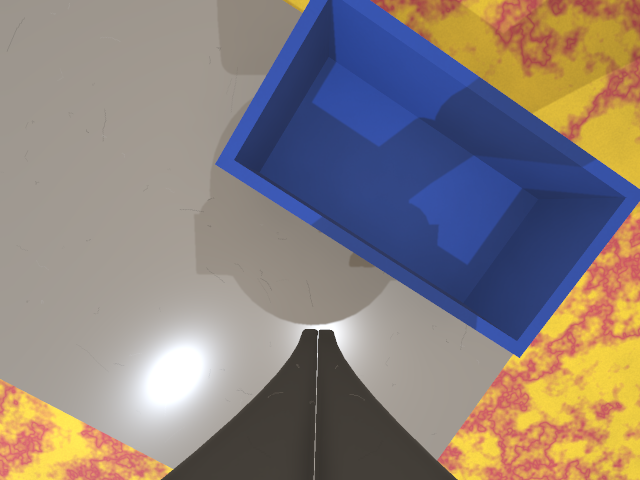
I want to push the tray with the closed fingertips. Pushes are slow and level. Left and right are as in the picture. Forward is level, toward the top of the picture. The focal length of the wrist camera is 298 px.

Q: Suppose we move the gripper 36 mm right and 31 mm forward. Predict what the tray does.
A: It slides, and turns counterclockwise by about 15° (seen from above).
